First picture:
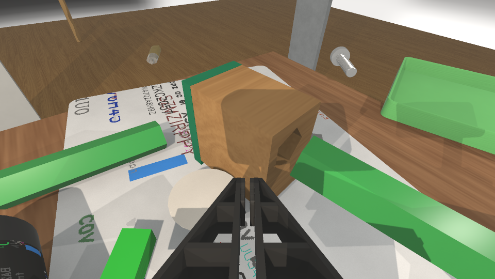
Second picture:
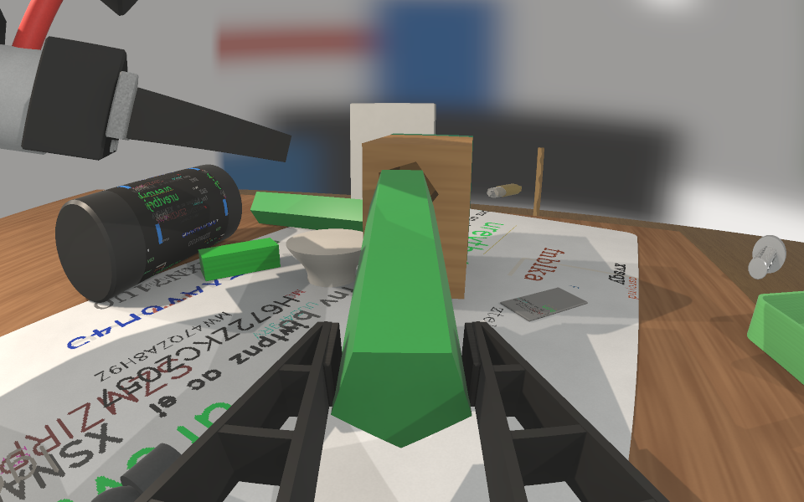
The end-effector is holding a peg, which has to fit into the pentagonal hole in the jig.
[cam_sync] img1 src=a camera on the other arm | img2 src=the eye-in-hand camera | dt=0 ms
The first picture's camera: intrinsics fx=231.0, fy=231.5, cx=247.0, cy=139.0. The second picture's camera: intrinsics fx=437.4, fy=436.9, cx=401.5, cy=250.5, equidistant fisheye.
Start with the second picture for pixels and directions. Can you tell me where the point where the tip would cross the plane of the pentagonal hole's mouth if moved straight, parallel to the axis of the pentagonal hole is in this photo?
(405, 192)
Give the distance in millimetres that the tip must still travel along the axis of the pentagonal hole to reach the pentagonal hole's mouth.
10.4 mm
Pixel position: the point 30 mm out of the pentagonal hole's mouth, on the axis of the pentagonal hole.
(394, 206)
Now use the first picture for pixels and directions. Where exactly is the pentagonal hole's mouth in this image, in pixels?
(288, 148)
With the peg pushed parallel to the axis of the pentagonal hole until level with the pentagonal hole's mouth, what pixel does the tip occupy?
(288, 148)
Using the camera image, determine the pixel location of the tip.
(301, 156)
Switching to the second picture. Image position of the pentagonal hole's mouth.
(405, 192)
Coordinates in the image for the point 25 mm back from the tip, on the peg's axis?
(401, 215)
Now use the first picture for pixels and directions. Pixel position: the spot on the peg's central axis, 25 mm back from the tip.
(337, 177)
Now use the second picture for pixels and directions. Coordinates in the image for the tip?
(401, 196)
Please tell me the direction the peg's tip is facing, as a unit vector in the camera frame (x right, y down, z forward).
[0.00, -0.43, 0.90]
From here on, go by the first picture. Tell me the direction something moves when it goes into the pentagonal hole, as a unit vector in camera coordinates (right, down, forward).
[-0.72, -0.48, 0.50]
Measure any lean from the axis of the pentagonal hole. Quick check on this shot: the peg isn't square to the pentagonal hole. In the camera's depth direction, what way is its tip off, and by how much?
Toward the camera, 12°
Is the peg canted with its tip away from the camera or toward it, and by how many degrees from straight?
Tip toward the camera, 12°
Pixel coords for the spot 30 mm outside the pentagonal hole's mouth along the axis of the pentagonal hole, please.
(328, 173)
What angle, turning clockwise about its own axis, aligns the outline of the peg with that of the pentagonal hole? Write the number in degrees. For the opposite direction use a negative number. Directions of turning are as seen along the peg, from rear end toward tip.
-19
